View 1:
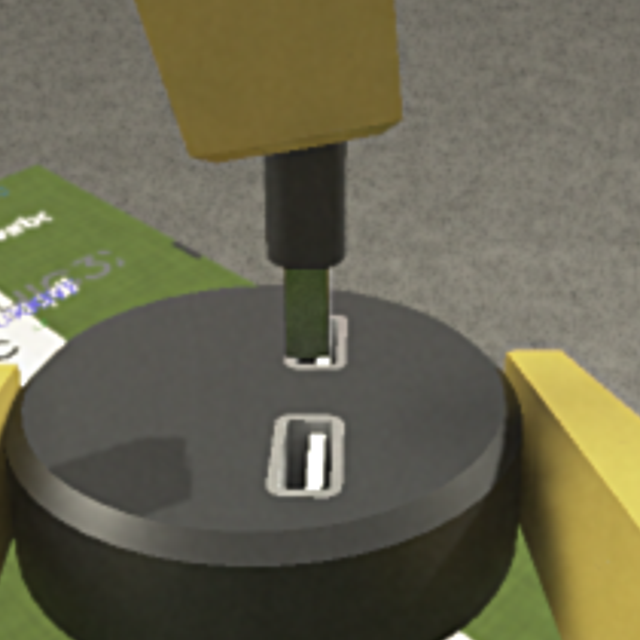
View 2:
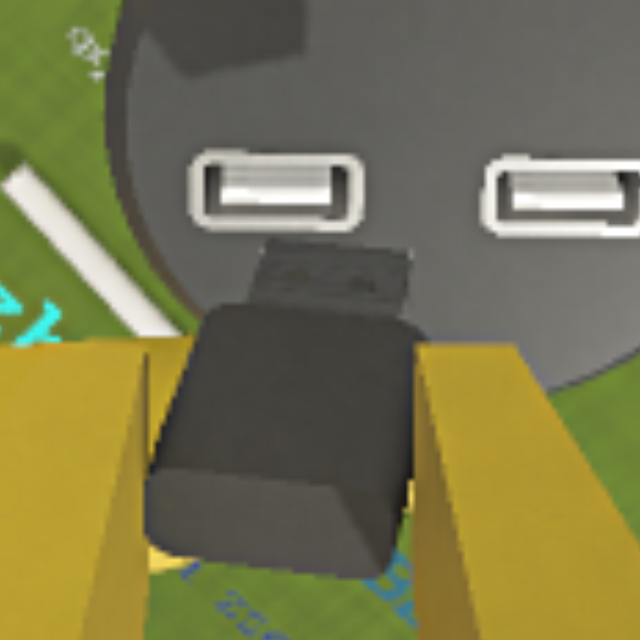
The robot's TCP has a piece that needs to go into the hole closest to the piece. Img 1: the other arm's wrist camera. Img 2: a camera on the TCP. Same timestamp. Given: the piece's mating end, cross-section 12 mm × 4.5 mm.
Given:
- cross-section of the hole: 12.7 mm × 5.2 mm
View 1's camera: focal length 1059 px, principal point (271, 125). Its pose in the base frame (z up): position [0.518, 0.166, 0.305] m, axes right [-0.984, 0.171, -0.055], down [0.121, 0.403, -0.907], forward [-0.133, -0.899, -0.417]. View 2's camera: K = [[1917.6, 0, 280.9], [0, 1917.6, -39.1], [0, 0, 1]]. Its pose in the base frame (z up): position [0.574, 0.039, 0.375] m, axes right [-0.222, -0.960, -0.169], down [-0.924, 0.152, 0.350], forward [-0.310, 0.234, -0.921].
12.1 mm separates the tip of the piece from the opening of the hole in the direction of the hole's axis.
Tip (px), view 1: (308, 324)
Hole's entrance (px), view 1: (307, 453)
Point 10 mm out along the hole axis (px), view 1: (305, 365)
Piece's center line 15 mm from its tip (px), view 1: (307, 199)
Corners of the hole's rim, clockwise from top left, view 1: (286, 420), (333, 421), (330, 490), (277, 489)
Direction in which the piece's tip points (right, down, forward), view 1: [0.02, 0.90, 0.43]
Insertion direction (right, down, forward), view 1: [0.02, 0.96, 0.26]
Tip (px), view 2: (339, 267)
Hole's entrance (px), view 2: (277, 191)
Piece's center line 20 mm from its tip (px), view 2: (298, 413)
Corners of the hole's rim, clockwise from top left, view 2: (203, 163), (351, 166), (349, 219), (203, 216)
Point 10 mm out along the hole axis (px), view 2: (276, 251)
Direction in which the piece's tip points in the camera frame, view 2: [0.18, -0.38, 0.91]
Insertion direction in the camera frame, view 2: [0.00, -0.38, 0.93]
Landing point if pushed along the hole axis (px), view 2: (336, 194)
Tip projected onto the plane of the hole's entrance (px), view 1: (310, 426)
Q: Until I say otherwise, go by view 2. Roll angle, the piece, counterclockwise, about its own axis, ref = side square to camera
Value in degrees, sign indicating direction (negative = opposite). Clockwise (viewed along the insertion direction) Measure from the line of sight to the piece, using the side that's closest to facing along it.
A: 12.7
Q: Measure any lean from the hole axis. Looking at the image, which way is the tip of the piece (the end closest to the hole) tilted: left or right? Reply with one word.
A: right
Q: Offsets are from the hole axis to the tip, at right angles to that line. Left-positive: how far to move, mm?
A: 5.2 mm
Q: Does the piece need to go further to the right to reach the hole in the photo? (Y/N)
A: N
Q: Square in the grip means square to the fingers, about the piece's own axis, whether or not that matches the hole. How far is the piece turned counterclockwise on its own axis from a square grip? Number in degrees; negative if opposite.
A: 0.1
